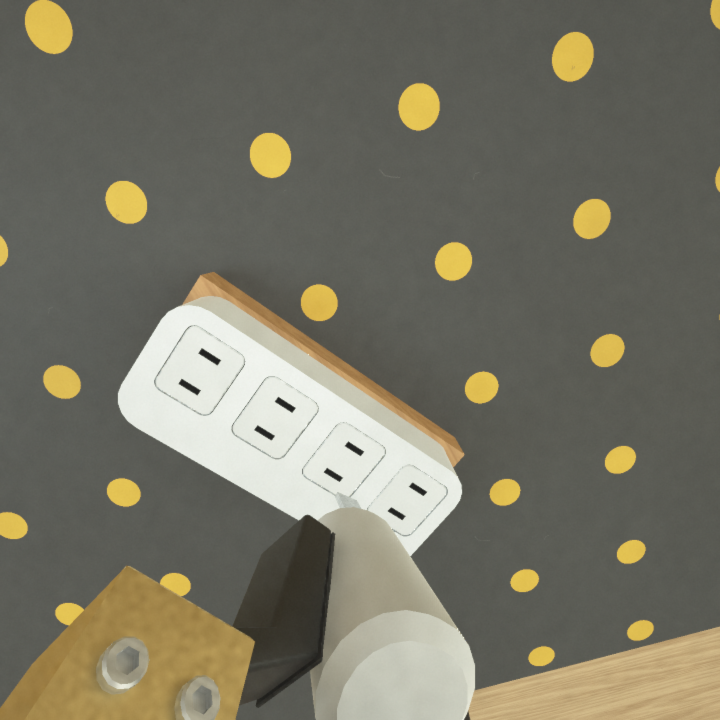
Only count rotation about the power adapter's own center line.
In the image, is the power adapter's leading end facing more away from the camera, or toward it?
Away
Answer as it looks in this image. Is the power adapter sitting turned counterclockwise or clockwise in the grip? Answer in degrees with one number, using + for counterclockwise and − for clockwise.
13
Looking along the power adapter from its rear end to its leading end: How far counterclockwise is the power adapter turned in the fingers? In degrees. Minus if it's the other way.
13
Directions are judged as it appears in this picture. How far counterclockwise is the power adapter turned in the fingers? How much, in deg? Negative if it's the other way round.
13
